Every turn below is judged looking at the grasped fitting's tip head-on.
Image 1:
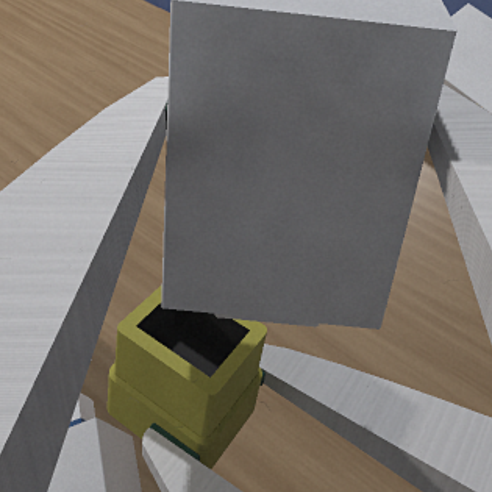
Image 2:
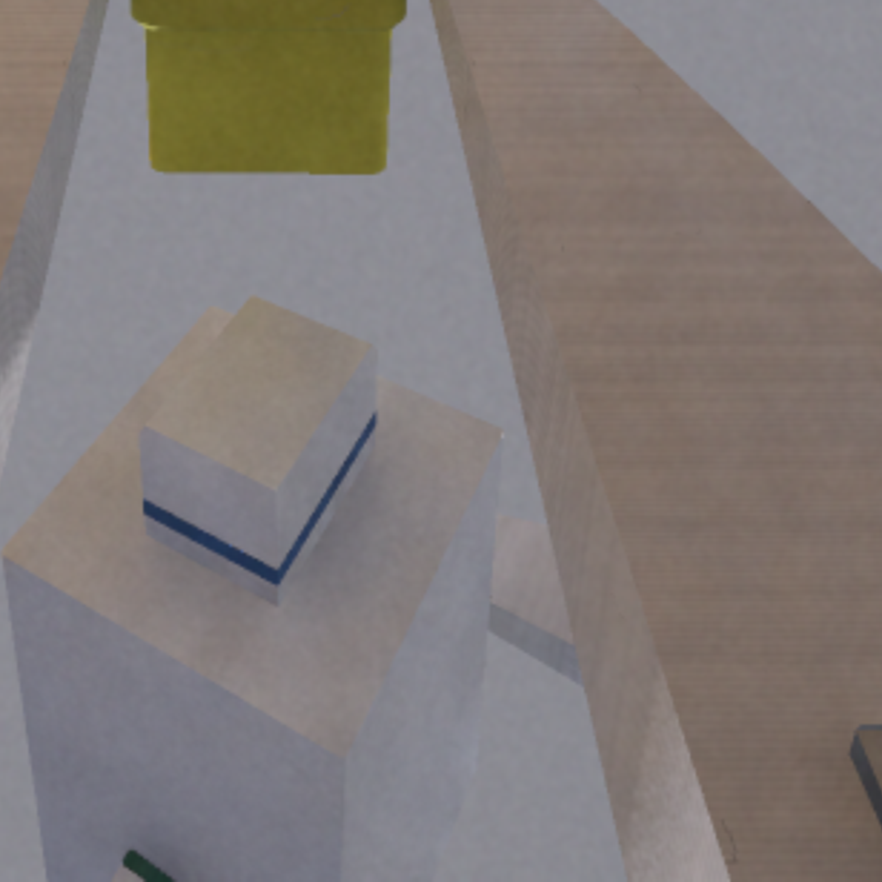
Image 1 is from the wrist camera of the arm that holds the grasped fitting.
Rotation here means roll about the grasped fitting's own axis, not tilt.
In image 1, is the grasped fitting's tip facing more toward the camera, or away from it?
away

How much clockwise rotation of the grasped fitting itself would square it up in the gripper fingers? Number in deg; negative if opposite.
0
